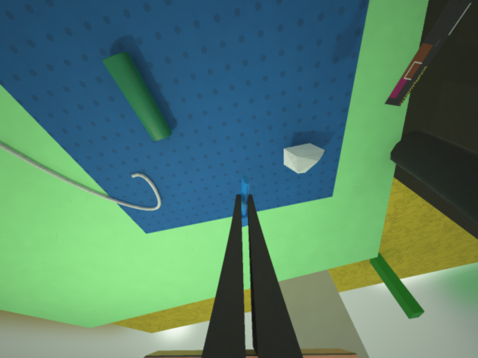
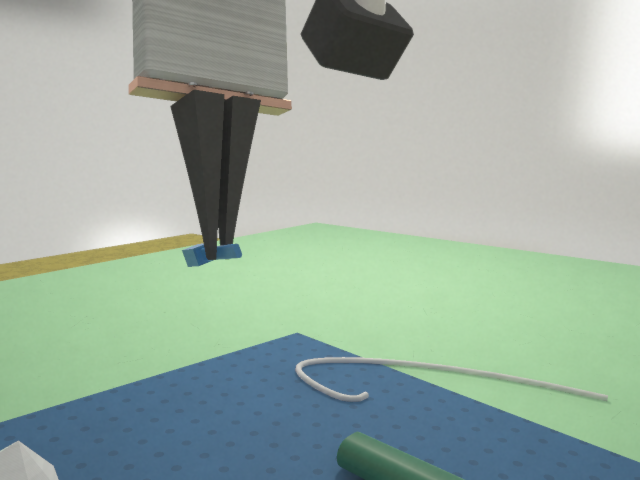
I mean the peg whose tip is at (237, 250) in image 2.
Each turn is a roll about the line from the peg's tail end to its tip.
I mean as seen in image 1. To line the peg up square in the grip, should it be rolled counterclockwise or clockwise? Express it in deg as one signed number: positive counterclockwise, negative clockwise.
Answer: -19
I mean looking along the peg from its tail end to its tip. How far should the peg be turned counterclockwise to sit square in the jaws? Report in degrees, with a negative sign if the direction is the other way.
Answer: 19
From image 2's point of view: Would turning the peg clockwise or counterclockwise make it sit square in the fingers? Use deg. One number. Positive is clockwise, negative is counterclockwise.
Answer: 19
